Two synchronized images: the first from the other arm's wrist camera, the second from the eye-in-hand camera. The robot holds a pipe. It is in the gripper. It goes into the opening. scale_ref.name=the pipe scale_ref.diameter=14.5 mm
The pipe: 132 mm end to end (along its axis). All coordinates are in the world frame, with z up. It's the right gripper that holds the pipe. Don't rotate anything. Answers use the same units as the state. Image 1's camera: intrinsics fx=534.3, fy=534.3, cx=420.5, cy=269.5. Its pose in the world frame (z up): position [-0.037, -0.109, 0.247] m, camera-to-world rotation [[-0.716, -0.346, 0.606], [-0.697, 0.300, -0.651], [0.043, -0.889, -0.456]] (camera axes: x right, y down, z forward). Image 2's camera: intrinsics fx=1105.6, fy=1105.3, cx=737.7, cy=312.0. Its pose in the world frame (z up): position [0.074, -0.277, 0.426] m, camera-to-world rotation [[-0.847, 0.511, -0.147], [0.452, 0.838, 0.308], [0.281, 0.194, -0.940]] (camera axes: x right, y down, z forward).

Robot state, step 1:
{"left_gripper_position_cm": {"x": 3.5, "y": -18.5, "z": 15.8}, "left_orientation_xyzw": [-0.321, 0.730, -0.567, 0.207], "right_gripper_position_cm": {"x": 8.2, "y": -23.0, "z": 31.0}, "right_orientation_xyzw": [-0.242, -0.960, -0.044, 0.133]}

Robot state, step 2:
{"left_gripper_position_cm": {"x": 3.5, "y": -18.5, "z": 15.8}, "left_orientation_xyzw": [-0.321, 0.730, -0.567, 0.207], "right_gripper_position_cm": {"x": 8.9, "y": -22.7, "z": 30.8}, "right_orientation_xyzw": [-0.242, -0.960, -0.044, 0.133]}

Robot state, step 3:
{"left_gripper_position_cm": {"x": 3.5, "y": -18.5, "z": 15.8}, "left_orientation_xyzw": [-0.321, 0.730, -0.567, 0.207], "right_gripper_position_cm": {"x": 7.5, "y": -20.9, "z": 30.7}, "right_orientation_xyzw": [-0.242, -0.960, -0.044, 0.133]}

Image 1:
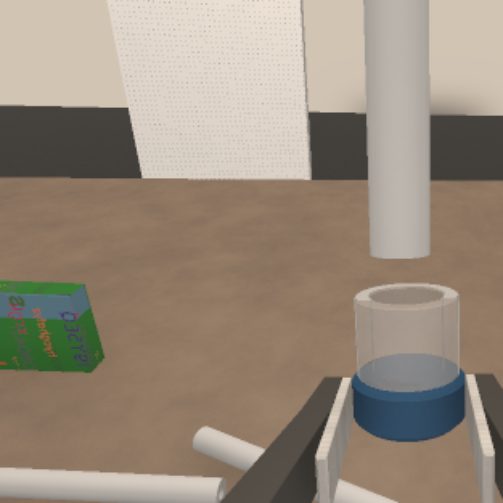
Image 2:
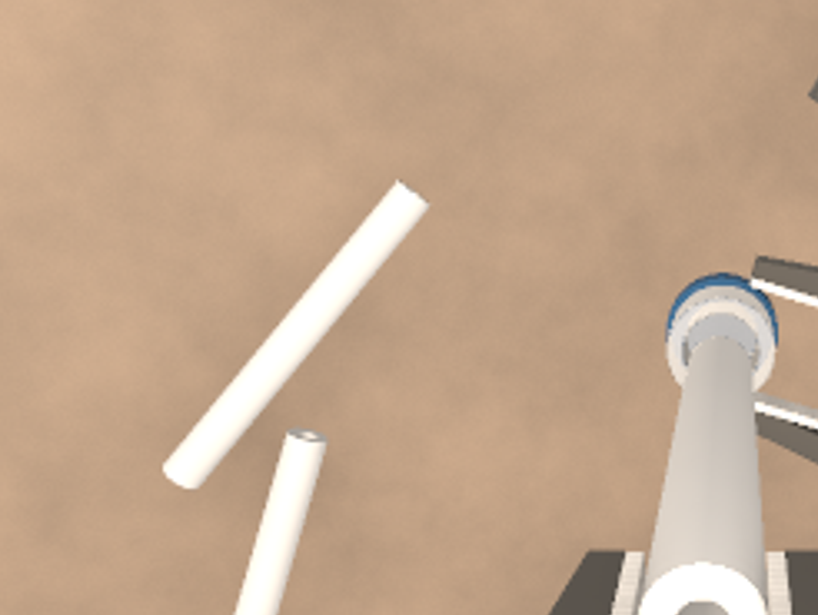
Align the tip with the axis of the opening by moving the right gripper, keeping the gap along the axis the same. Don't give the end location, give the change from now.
{"x": -0.1, "y": -0.1, "z": 0.0}
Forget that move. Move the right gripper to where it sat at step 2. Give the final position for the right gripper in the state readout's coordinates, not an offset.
{"x": 8.9, "y": -22.7, "z": 30.8}
